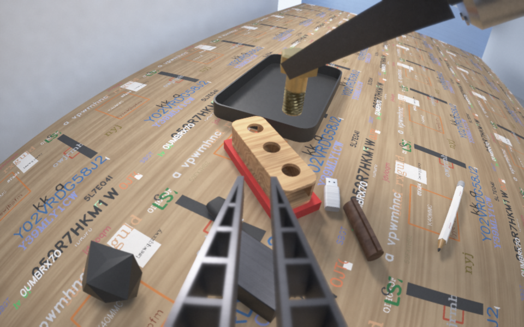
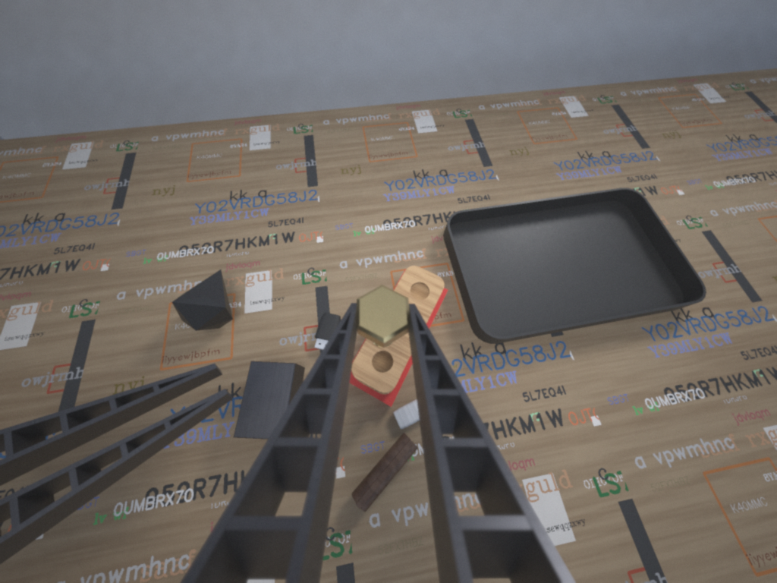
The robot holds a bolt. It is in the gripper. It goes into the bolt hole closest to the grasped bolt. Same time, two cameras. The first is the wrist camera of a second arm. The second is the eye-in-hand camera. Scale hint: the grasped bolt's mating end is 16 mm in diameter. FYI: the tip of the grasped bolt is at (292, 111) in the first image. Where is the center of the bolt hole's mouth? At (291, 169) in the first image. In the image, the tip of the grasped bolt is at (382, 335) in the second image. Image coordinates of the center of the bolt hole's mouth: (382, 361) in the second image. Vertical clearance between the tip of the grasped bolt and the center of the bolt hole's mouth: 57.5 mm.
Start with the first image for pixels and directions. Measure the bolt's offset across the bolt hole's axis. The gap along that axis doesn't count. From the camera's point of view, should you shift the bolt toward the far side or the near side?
The near side
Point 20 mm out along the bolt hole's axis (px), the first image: (294, 152)
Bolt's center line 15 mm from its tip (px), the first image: (294, 93)
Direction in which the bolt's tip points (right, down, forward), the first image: [-0.07, 0.74, 0.66]
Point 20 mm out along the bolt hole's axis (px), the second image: (382, 357)
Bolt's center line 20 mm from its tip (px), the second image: (382, 326)
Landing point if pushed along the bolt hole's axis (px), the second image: (382, 351)
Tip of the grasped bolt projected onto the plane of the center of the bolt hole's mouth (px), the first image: (283, 166)
